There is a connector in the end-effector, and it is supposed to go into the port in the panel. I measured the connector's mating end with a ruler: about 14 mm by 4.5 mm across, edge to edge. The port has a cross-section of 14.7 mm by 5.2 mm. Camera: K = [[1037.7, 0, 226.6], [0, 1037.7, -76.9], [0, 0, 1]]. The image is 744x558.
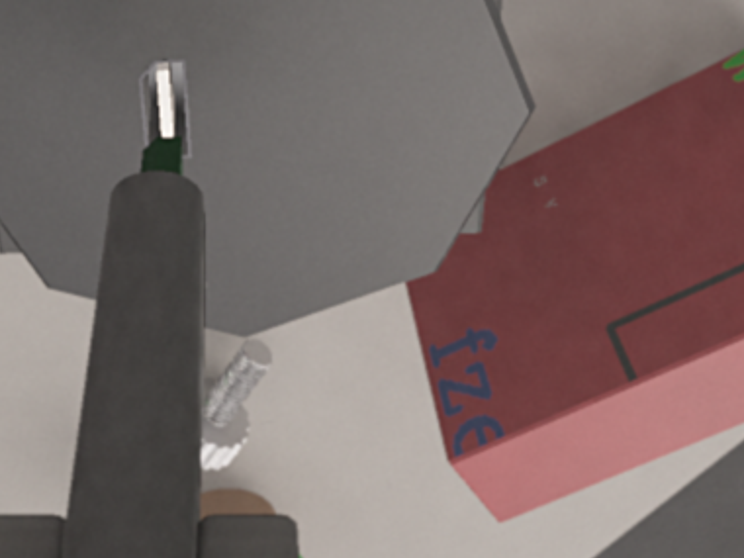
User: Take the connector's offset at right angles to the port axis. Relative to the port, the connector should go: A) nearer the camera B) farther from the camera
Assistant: B
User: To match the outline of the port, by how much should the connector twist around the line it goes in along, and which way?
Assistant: Anticlockwise, 2°.
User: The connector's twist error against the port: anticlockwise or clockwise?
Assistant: The twist error is clockwise.
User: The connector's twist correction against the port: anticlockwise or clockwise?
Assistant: The twist correction is anticlockwise.
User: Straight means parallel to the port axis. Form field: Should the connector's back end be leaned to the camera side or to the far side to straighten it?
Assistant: The back end should be leaned 4° to the camera side.
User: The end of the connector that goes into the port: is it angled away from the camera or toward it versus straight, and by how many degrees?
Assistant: Toward the camera, 4°
